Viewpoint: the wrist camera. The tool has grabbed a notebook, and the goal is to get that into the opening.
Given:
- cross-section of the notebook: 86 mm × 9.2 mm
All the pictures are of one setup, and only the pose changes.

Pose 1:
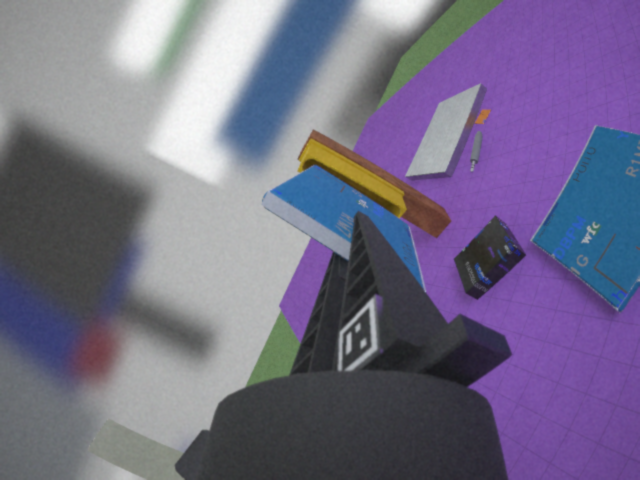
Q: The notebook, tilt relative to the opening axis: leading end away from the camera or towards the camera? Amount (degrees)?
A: away, 14 degrees
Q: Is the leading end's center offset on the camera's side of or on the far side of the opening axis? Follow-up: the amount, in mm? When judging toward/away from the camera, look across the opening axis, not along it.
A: camera's side, 2.0 mm
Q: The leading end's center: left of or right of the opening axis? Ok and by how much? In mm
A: right, 4.1 mm
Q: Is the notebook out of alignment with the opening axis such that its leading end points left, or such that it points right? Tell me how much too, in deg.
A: right, 5 degrees
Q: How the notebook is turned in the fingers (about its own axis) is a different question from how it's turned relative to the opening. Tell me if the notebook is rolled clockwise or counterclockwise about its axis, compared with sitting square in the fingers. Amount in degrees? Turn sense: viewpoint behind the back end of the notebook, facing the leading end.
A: counterclockwise, 1 degree
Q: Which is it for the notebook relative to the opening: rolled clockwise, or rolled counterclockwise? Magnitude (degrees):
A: 0 degrees
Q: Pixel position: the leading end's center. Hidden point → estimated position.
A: (359, 199)
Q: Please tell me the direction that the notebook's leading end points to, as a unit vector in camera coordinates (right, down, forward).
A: [0.19, -0.34, 0.92]

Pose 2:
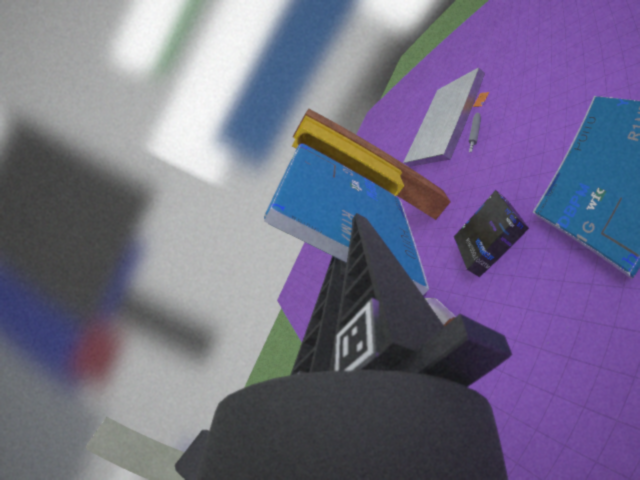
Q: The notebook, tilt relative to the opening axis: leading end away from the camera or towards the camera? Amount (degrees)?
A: 0 degrees
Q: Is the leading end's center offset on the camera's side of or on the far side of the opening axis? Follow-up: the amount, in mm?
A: 0.0 mm
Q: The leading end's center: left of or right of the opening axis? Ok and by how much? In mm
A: 0.0 mm
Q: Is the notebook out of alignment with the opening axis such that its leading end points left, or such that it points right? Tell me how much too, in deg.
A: 0 degrees
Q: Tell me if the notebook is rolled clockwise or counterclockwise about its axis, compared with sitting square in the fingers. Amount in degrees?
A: 0 degrees
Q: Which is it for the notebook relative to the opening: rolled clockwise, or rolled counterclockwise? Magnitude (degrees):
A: 0 degrees
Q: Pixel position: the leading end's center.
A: (349, 175)
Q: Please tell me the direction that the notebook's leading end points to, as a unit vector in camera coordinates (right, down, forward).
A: [0.07, -0.55, 0.83]

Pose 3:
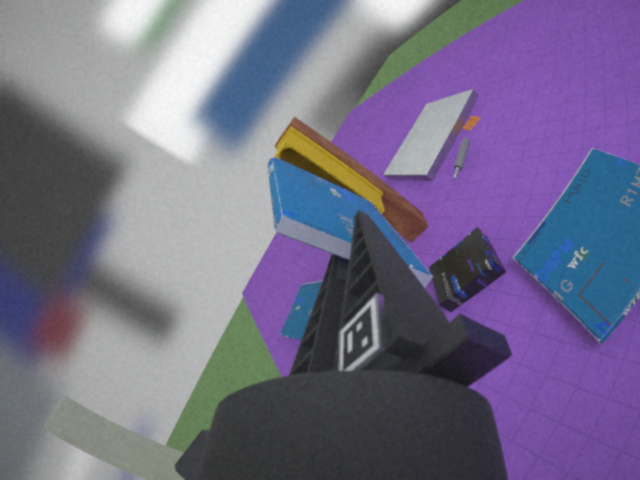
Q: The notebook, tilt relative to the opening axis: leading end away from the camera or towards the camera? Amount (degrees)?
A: away, 6 degrees
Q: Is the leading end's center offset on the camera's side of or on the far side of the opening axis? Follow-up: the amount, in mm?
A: camera's side, 4.3 mm
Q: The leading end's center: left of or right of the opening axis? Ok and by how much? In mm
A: left, 6.5 mm
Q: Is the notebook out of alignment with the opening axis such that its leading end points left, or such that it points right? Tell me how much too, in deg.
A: left, 12 degrees
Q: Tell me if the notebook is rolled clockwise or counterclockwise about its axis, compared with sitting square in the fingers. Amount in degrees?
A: clockwise, 1 degree
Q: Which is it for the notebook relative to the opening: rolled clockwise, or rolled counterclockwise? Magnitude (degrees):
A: counterclockwise, 8 degrees
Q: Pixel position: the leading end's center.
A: (322, 185)
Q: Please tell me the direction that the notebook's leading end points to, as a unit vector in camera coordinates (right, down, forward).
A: [-0.18, -0.48, 0.86]

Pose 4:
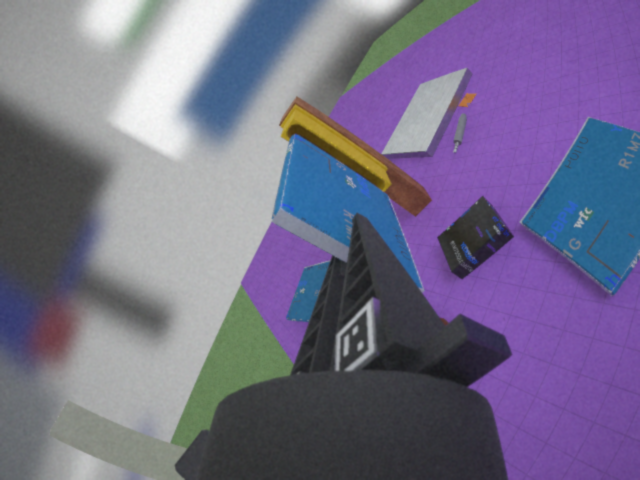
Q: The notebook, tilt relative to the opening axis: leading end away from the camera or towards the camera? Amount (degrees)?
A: 0 degrees
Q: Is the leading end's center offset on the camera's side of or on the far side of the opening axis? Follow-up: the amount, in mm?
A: camera's side, 0.1 mm
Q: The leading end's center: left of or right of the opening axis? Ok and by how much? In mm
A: right, 0.7 mm
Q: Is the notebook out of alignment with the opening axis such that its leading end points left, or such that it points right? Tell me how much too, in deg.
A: 0 degrees
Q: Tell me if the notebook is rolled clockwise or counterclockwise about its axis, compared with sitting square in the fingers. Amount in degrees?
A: clockwise, 6 degrees
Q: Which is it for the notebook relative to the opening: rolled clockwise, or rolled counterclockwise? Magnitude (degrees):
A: 0 degrees
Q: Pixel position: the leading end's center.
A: (341, 169)
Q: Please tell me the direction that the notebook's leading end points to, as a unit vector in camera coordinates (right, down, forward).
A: [-0.01, -0.60, 0.80]

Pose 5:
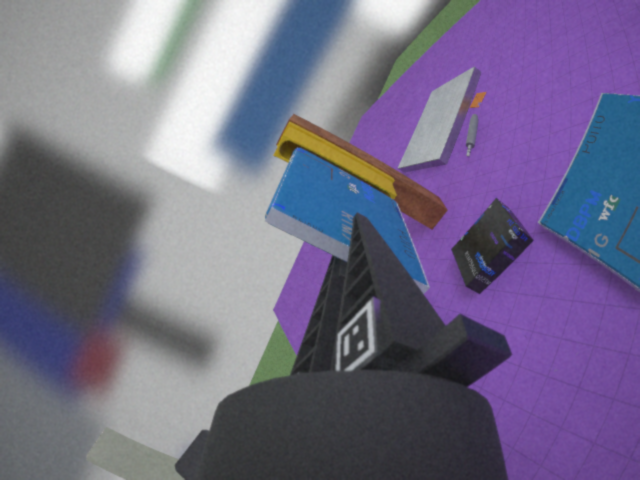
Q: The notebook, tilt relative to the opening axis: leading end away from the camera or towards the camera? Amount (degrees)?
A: away, 1 degree
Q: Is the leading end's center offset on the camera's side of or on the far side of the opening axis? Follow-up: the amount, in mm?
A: far side, 3.0 mm
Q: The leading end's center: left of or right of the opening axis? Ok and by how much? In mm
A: right, 7.2 mm
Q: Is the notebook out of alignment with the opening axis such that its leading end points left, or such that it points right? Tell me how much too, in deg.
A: left, 1 degree
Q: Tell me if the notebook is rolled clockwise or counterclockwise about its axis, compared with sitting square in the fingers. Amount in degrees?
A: 0 degrees
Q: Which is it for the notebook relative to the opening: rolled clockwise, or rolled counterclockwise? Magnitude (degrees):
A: clockwise, 1 degree
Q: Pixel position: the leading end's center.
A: (346, 179)
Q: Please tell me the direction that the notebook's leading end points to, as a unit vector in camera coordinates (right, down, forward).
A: [0.04, -0.52, 0.85]

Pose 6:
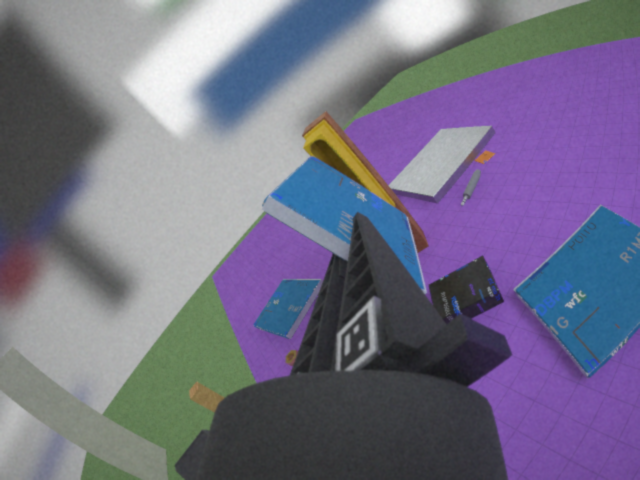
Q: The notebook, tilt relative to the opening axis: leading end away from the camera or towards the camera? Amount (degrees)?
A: away, 9 degrees
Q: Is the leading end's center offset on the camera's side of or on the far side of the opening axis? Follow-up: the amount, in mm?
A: camera's side, 0.4 mm
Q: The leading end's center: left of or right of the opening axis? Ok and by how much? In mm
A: right, 3.0 mm
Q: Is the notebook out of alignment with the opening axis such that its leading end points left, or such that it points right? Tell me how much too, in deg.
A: right, 4 degrees
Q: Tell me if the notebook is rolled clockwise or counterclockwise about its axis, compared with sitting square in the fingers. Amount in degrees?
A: 0 degrees
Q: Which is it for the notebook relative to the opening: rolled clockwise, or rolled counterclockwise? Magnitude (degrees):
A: counterclockwise, 20 degrees
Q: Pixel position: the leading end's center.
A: (357, 190)
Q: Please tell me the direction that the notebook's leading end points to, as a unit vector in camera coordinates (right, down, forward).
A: [0.16, -0.43, 0.89]

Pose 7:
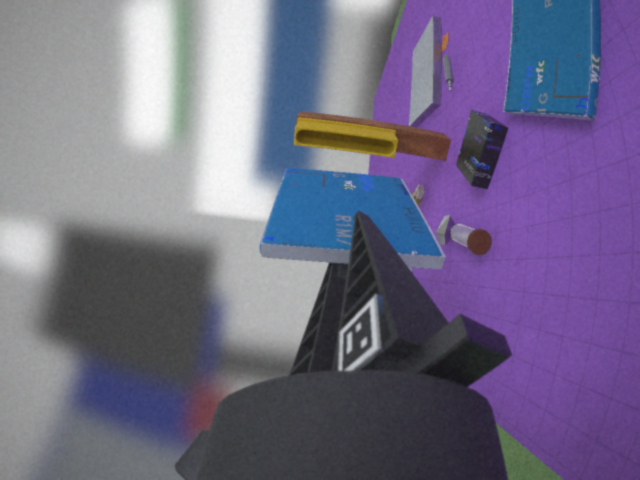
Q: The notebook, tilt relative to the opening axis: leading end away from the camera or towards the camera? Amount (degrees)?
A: away, 1 degree
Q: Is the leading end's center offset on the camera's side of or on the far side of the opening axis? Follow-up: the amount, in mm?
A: far side, 8.8 mm
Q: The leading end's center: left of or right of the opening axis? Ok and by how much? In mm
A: left, 2.0 mm
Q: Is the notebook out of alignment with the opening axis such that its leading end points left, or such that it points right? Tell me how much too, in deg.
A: left, 3 degrees
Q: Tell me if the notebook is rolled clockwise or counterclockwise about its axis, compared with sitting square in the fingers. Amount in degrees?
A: counterclockwise, 25 degrees
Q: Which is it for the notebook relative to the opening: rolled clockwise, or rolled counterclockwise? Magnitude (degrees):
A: counterclockwise, 1 degree
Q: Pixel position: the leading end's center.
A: (344, 177)
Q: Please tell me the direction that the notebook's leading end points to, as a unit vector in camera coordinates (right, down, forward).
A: [0.02, -0.54, 0.84]

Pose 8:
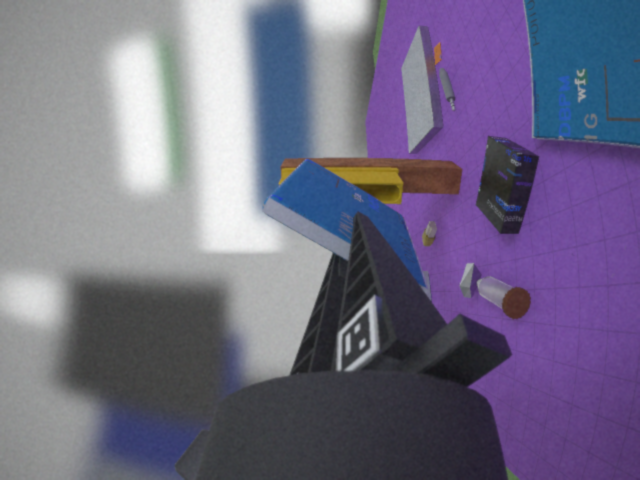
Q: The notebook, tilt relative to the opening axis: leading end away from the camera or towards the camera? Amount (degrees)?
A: away, 5 degrees
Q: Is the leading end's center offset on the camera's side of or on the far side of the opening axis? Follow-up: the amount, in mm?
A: camera's side, 1.9 mm
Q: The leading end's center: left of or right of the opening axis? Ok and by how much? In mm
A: right, 9.2 mm
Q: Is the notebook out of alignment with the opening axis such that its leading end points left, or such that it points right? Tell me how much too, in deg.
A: right, 5 degrees
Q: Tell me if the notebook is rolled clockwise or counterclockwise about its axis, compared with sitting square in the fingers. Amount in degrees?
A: counterclockwise, 1 degree
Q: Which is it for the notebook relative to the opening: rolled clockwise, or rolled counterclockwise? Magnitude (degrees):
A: clockwise, 30 degrees
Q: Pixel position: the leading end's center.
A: (353, 191)
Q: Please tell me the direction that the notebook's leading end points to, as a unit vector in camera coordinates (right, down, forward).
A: [0.12, -0.41, 0.90]
